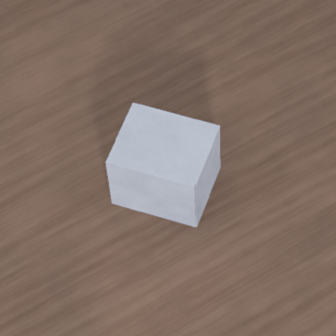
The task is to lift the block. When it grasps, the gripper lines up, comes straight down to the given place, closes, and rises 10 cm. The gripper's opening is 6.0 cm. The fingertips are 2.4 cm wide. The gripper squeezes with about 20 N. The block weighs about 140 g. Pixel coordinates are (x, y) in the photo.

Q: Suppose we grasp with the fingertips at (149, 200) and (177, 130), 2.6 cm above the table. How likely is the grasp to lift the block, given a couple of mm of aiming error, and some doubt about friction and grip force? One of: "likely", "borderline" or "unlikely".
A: likely
